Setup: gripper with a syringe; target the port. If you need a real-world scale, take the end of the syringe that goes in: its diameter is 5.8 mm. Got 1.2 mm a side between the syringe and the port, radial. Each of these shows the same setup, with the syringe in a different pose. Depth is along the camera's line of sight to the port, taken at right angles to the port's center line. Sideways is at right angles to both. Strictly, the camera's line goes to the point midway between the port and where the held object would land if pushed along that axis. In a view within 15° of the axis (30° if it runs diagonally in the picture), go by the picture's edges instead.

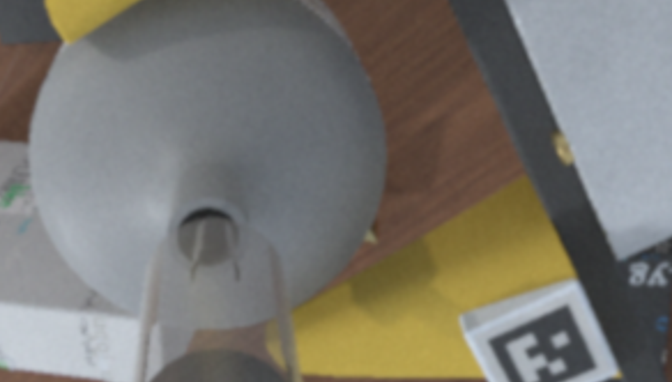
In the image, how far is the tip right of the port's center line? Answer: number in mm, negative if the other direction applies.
0.9
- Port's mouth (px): [208, 237]

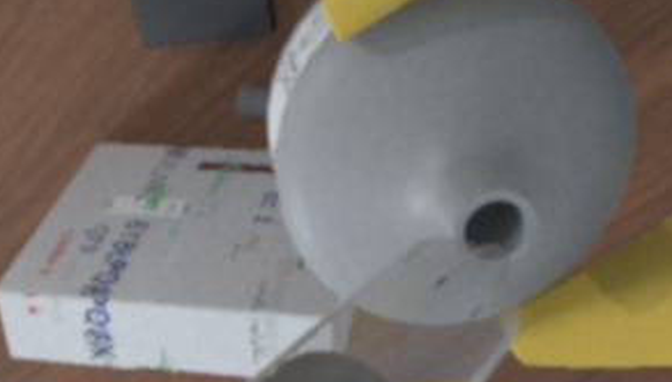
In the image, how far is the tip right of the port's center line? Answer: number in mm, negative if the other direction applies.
-2.2
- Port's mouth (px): [495, 230]

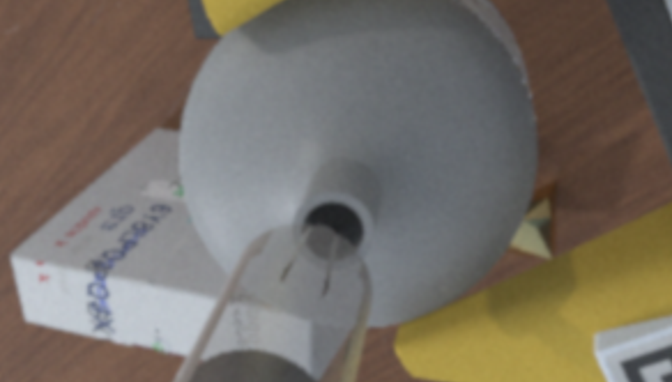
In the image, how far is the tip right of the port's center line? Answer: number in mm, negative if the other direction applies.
-1.3
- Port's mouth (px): [332, 231]

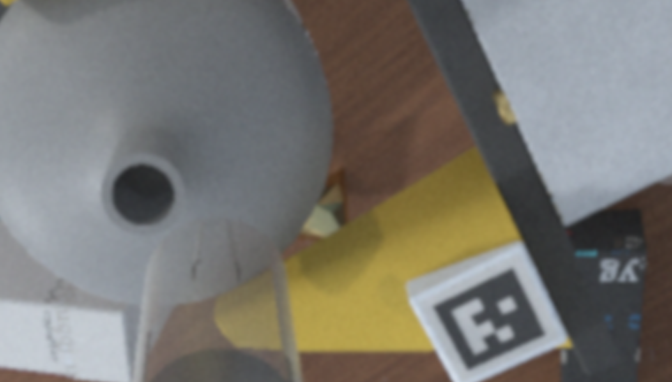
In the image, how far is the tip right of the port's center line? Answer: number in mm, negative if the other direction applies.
9.7
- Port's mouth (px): [143, 195]

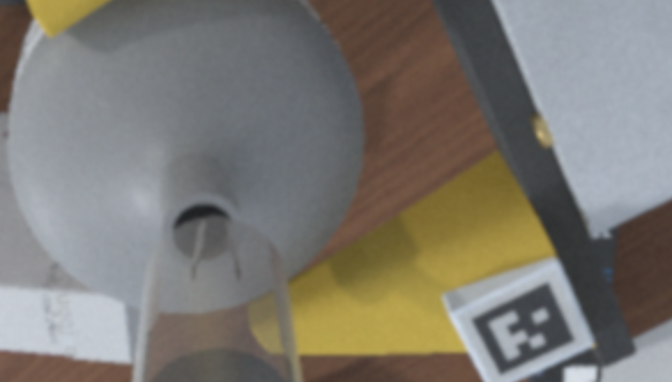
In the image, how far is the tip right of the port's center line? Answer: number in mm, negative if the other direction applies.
1.6
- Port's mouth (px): [203, 232]

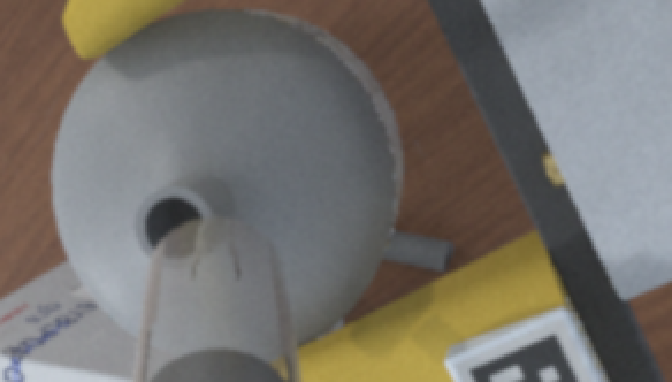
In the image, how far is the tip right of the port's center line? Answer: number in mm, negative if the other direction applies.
5.7
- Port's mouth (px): [174, 228]

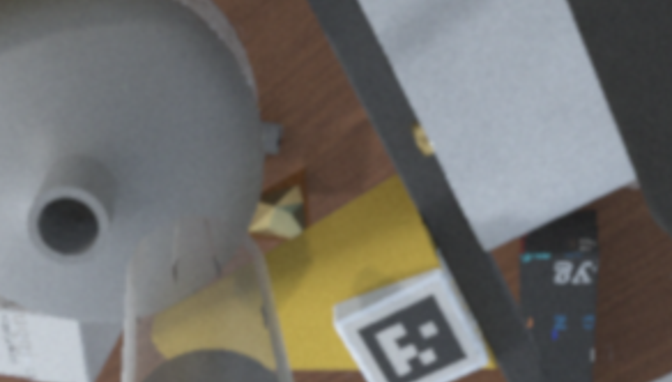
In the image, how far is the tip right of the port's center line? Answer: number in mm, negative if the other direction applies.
16.0
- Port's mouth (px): [68, 226]
